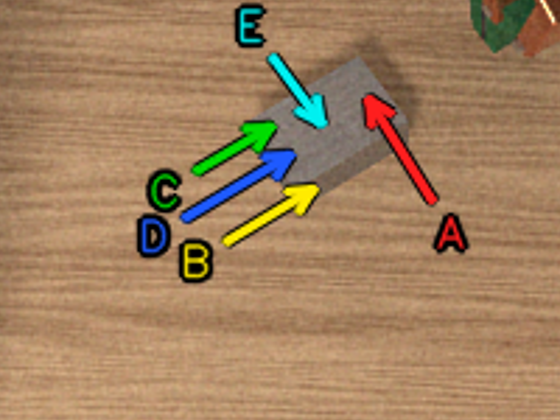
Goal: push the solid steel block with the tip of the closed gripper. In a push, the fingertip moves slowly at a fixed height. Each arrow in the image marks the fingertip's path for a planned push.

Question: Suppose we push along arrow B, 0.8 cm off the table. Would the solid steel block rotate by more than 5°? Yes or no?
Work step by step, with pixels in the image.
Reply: The push goes from [227, 241] to [312, 189].
In the image, it goes mostly right.
The center of mass is at [329, 132].
The push's line passes below the center of mass.
Pushing right, below the center of mass, turns it counterclockwise.
Answer: Yes
